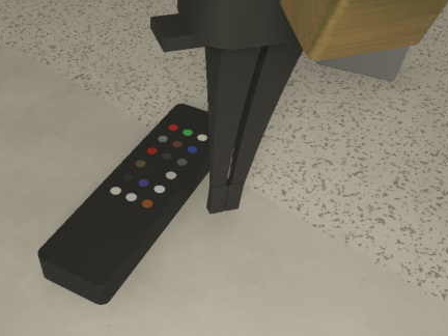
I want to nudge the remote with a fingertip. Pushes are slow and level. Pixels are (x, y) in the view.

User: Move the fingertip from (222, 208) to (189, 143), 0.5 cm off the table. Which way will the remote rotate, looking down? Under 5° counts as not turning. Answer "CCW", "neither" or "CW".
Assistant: CCW
